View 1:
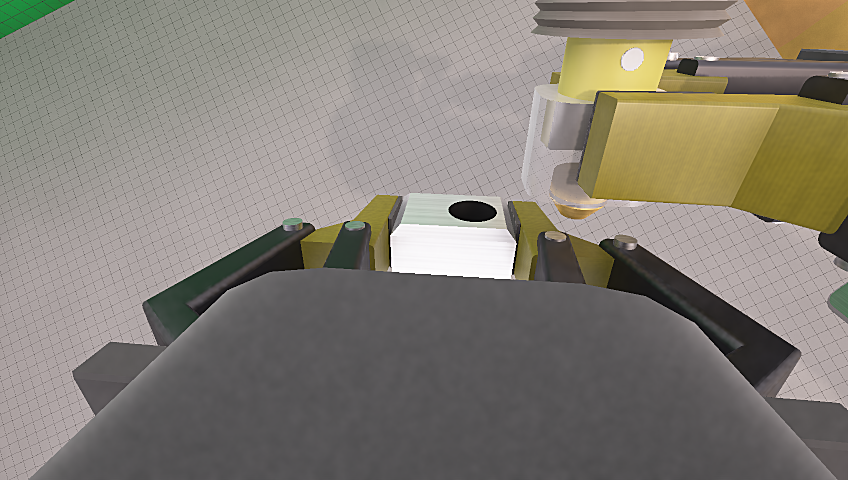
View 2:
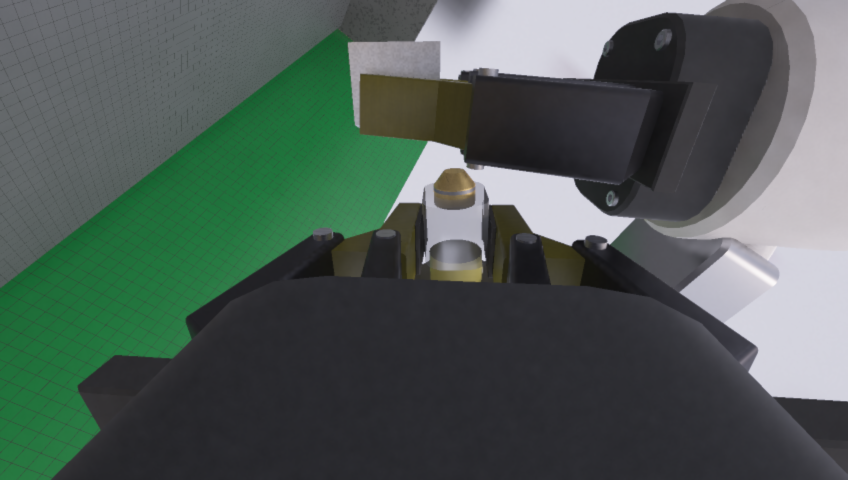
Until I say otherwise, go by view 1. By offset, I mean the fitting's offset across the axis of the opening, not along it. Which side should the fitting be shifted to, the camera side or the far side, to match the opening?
The far side, 12.2 mm.

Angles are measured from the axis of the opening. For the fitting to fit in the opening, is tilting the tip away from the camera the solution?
No

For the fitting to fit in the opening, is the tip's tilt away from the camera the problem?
Yes

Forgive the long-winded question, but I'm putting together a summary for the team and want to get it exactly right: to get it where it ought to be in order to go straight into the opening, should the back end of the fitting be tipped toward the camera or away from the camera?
Away

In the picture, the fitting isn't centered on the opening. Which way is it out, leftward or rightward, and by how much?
Rightward, 24.5 mm

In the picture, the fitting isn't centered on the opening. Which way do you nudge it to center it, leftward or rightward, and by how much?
Leftward, 24.5 mm
